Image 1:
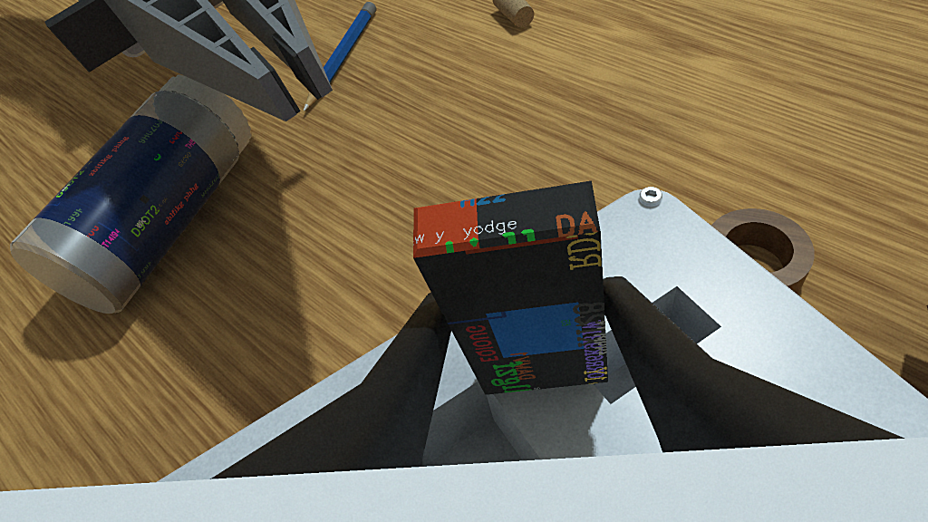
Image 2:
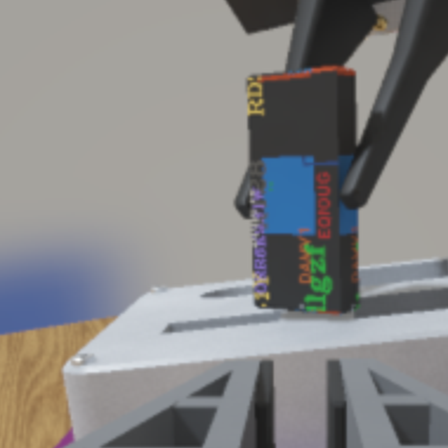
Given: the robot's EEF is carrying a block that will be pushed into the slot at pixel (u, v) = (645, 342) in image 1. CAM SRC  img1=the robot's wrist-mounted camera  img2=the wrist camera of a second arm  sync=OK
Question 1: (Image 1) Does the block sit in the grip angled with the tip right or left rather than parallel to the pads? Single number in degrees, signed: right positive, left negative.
5

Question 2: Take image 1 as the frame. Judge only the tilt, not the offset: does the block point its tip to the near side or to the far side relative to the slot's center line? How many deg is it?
5 deg to the far side

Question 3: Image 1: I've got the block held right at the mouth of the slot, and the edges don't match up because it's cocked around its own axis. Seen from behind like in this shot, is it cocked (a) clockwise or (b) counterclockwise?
a

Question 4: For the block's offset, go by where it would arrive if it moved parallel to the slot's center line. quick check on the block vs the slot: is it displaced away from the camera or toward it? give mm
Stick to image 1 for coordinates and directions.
toward the camera, 9.0 mm

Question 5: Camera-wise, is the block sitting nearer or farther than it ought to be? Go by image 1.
nearer

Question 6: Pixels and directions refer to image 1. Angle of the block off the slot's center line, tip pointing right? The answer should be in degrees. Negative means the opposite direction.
3

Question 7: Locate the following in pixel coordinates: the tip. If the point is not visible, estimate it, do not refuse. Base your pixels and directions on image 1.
[544, 370]

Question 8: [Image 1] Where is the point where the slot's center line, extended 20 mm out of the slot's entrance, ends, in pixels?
[653, 287]

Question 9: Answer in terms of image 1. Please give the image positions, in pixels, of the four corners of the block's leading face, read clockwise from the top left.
[487, 361], [598, 349], [603, 380], [489, 392]

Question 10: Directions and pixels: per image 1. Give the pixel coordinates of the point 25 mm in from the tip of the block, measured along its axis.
[529, 315]

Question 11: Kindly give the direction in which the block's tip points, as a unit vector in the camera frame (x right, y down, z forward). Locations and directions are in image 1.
[0.21, 0.52, 0.83]

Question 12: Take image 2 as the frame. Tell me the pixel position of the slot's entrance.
[222, 322]

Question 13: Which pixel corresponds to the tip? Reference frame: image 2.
[305, 309]

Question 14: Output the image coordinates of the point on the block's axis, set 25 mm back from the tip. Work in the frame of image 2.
[303, 202]

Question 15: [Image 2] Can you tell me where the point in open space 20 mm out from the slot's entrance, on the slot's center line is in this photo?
[210, 241]

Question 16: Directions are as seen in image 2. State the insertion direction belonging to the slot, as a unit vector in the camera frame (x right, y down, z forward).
[0.13, 0.97, 0.20]

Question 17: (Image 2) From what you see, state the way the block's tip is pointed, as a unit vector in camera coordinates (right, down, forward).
[0.03, 0.98, 0.17]

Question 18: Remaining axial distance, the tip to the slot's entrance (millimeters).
2.1 mm

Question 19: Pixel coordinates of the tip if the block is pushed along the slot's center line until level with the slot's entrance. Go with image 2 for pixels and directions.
[306, 318]

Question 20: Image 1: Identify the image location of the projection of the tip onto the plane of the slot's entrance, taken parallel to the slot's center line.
[544, 375]
